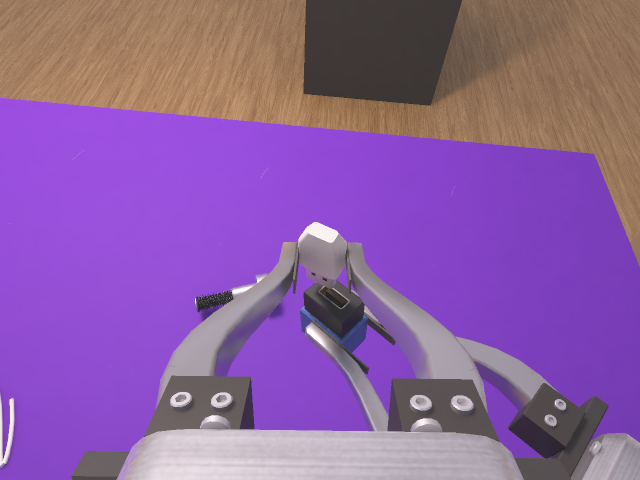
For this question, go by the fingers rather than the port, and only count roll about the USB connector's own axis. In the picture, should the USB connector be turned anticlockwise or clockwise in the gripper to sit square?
anticlockwise
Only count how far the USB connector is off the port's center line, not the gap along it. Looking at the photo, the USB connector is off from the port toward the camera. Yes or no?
No
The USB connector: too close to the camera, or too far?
Too far
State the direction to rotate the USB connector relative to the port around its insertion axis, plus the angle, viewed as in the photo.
clockwise, 15°
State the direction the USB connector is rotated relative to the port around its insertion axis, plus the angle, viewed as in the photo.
counterclockwise, 15°
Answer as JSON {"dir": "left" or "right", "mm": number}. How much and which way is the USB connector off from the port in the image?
{"dir": "left", "mm": 5}
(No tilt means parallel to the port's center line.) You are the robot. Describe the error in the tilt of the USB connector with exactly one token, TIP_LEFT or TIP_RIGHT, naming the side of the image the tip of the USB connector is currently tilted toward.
TIP_LEFT
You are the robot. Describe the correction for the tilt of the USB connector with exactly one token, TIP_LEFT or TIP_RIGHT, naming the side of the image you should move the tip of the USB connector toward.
TIP_RIGHT
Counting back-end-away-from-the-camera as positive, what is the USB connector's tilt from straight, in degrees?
-5 degrees
